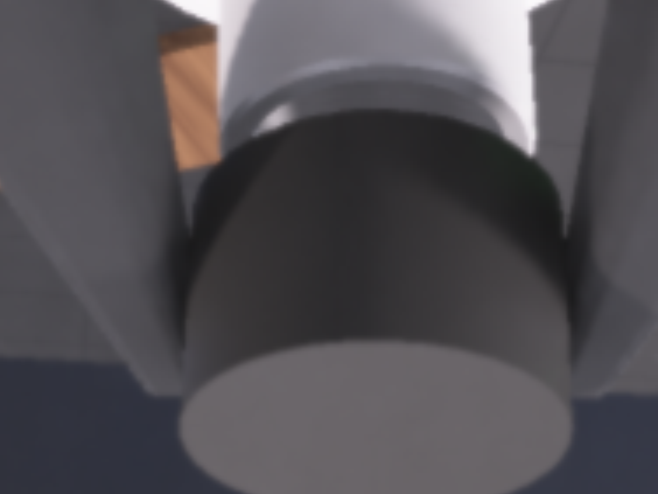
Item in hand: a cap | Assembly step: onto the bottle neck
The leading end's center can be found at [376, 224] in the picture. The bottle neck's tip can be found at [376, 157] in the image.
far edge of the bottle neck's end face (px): [378, 233]
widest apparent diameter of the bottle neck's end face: 302 px
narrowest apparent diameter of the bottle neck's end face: 168 px
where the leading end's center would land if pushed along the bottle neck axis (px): [374, 158]
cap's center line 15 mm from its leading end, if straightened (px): [381, 394]
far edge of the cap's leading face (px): [379, 318]
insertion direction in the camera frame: [-0.02, -0.96, 0.29]
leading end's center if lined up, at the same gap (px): [378, 222]
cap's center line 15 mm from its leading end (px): [375, 388]
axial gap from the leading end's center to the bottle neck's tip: 6.1 mm
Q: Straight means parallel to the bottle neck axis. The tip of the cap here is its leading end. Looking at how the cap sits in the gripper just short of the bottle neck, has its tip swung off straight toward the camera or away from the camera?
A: Its tip has swung 4° away from the camera.
